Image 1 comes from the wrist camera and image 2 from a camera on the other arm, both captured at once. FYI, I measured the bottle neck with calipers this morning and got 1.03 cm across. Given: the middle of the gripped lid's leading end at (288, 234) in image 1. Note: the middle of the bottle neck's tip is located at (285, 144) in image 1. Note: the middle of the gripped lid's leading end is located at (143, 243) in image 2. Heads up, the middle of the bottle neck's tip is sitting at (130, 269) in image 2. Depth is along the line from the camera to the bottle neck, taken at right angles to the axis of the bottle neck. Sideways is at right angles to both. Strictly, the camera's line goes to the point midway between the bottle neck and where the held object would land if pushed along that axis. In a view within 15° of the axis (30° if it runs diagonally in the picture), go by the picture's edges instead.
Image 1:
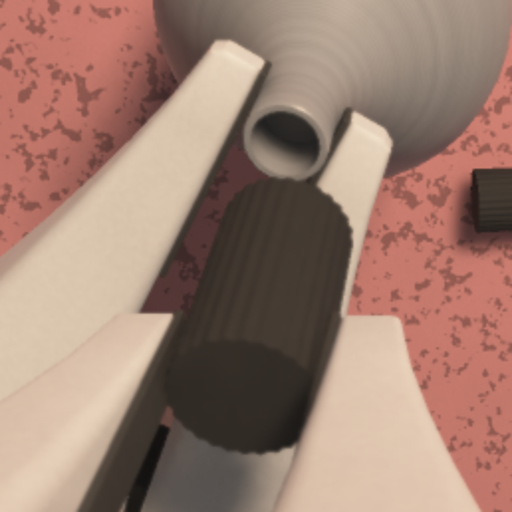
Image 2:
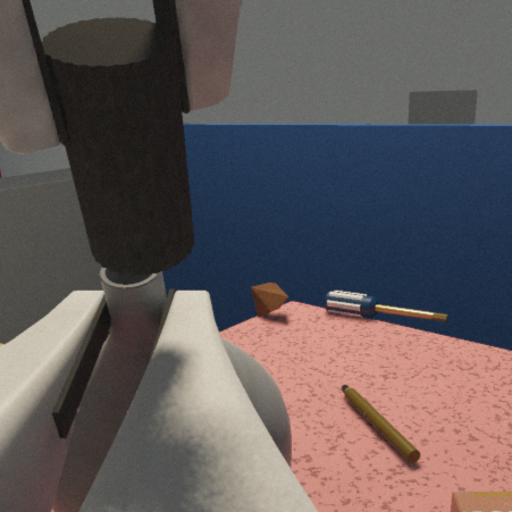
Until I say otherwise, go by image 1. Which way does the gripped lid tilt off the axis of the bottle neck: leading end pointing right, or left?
Left

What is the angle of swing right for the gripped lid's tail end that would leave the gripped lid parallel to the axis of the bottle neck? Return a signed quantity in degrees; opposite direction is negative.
-2

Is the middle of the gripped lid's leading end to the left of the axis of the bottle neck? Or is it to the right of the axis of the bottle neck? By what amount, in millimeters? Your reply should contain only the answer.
4 mm right

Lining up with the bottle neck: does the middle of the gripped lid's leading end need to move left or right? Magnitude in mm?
4 mm left

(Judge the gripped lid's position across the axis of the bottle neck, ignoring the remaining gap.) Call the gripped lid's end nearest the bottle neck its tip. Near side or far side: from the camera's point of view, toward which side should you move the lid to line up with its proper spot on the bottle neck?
Near side
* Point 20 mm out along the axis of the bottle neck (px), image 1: (253, 228)
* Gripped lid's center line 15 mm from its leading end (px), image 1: (267, 311)
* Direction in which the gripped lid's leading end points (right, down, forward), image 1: [0.01, -0.67, 0.74]
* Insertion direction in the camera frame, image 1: [0.02, -0.64, 0.77]
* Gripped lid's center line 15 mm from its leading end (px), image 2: (127, 152)
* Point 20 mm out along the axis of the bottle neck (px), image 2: (105, 158)
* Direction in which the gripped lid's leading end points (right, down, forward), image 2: [-0.02, 0.69, 0.72]
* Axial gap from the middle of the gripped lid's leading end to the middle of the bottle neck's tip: 9 mm
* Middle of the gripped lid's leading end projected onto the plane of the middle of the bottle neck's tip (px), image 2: (152, 289)
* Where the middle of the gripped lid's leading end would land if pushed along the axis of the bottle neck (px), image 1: (300, 197)
